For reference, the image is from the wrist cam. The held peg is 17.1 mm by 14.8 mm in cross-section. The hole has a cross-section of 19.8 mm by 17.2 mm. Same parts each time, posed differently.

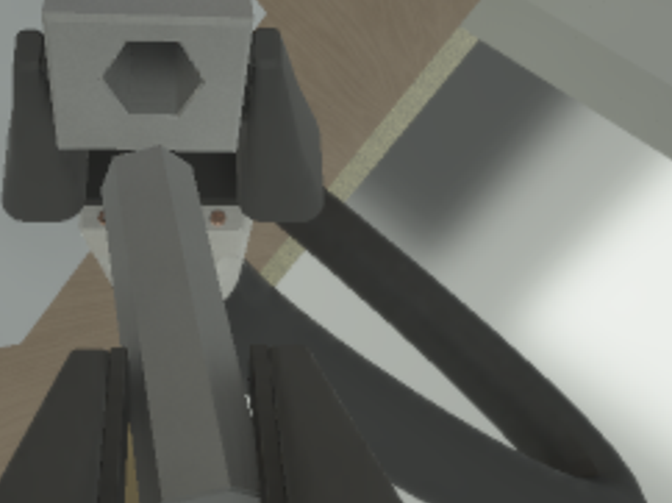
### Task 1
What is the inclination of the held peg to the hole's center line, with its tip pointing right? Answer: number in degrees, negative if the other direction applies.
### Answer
-9.3
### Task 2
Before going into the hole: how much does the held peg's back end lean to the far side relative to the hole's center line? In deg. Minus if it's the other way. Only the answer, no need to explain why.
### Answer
4.3
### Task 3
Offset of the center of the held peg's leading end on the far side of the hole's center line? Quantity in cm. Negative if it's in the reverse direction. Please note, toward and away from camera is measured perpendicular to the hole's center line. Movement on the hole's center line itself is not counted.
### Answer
0.58
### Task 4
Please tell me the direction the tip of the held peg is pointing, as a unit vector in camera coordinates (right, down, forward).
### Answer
[-0.15, -0.78, 0.61]

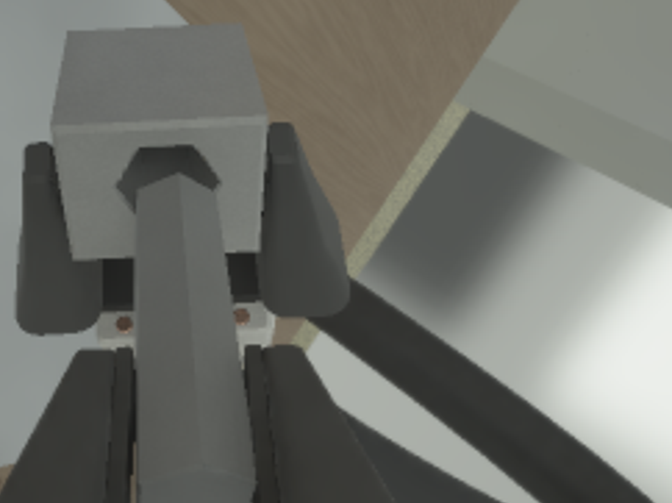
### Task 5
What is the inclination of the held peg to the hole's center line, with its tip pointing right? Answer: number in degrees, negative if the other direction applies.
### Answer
0.0
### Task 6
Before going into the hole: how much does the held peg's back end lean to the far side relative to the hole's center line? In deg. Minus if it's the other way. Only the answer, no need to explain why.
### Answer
0.0
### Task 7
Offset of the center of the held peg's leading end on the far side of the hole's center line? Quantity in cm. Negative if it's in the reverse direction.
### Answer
0.37
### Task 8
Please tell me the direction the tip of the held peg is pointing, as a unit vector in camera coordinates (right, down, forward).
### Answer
[-0.04, -0.64, 0.77]

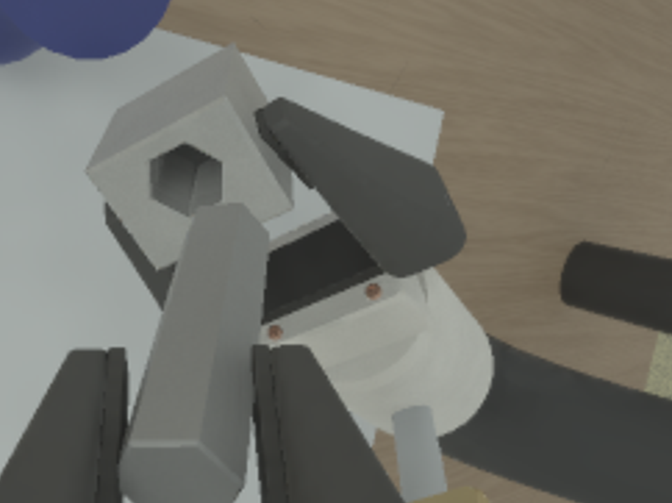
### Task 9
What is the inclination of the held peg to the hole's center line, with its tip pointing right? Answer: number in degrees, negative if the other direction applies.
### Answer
2.8
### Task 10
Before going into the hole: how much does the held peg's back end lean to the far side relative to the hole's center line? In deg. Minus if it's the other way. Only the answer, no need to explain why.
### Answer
-0.5
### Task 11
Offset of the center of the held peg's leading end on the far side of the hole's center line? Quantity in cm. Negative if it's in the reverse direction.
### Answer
-0.48
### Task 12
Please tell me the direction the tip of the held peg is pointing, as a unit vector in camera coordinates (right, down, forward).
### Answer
[0.18, -0.50, 0.85]

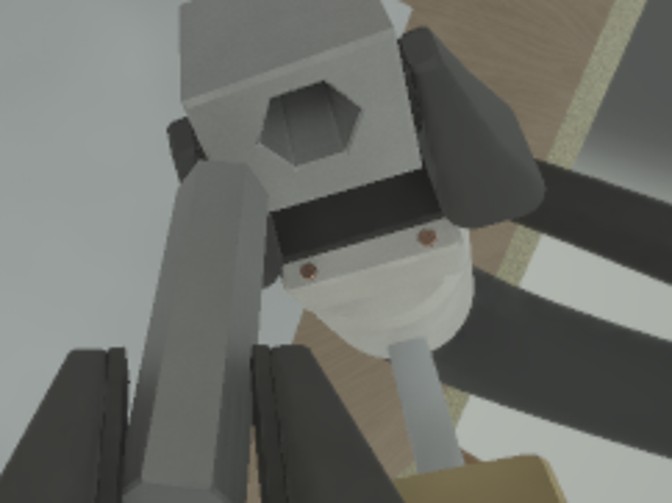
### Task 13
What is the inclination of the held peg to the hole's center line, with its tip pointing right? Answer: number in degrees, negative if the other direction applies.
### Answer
9.1
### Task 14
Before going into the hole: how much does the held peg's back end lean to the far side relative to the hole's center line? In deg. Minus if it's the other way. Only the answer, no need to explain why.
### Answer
1.6
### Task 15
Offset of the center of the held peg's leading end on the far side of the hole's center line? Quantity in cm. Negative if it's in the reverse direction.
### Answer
0.39
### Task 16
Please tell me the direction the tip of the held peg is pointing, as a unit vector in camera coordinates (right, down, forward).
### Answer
[0.15, -0.72, 0.68]
